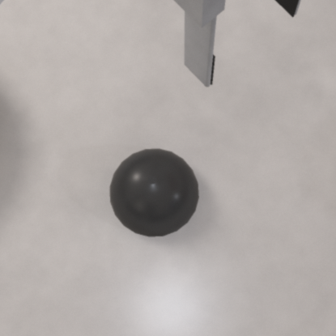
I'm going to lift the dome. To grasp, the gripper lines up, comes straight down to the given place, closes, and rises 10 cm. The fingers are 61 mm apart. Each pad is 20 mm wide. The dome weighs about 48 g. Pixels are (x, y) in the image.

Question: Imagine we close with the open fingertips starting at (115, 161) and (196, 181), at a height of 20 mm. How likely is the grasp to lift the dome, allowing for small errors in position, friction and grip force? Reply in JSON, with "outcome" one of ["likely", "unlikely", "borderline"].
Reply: {"outcome": "borderline"}
